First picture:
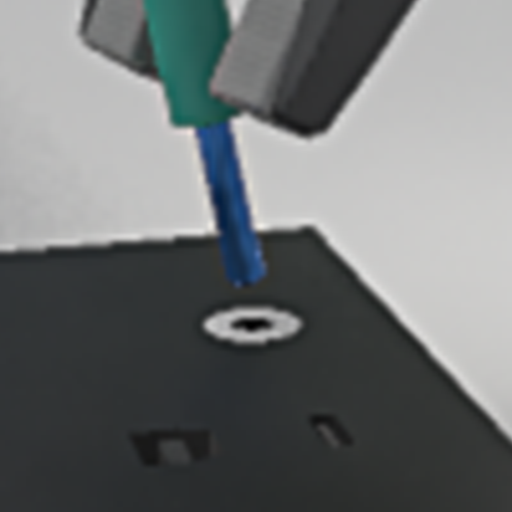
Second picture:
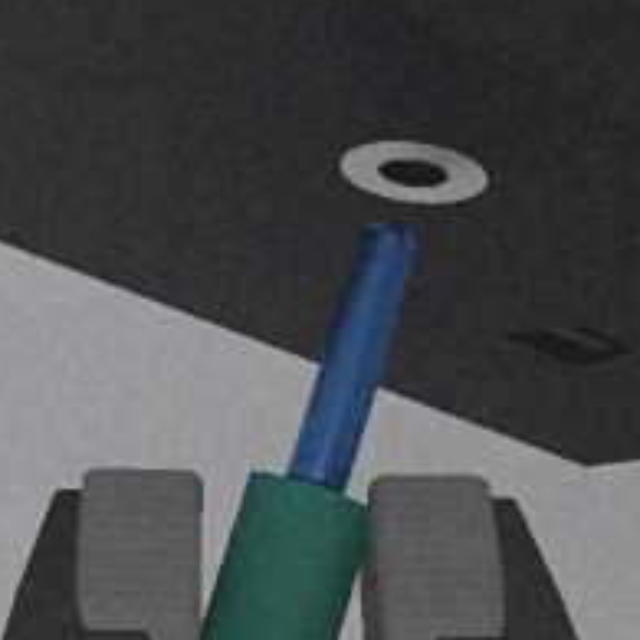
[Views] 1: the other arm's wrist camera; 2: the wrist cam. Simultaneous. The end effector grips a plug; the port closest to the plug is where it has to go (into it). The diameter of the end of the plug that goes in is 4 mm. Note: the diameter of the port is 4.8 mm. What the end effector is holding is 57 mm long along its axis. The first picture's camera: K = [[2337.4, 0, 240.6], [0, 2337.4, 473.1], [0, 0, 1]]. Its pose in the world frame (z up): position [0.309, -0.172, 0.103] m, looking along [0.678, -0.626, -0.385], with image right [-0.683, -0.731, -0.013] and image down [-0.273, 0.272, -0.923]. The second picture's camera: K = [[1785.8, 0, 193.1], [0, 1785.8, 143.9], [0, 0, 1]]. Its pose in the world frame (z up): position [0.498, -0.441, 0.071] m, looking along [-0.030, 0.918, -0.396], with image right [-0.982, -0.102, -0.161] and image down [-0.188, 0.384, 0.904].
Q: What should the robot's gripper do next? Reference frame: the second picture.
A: Swing the plug's back end 10° right and 6° towards the camera, pivoting on its tip. Move the plug 1 mm right. Then slide it straight in.
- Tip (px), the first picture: (247, 281)
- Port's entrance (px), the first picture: (252, 324)
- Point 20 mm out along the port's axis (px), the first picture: (250, 139)
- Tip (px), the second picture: (393, 231)
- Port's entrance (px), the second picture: (413, 172)
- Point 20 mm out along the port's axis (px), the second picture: (377, 461)
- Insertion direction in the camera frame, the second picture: [0.16, -0.90, 0.40]
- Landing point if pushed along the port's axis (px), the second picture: (400, 169)
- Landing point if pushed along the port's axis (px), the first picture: (247, 322)
